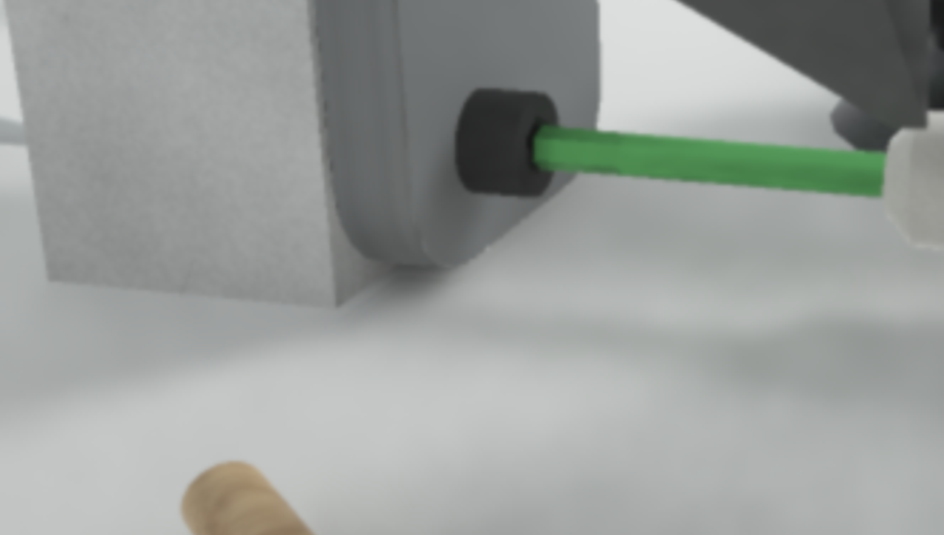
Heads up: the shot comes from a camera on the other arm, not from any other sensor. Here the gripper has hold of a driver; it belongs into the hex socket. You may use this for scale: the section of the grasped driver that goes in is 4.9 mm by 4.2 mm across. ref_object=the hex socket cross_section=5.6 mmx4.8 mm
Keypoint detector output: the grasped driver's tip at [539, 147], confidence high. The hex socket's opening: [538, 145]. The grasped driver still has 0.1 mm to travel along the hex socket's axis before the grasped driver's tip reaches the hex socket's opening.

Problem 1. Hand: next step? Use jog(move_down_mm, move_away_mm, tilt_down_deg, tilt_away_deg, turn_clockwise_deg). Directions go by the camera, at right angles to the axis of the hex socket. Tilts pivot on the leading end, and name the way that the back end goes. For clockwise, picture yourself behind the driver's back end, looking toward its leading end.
jog(-0.2, 0.0, 0, 0, -12)
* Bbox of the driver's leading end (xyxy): [531, 126, 547, 168]
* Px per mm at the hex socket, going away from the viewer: 3.7
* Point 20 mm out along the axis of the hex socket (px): [714, 159]
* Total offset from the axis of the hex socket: 0.2 mm
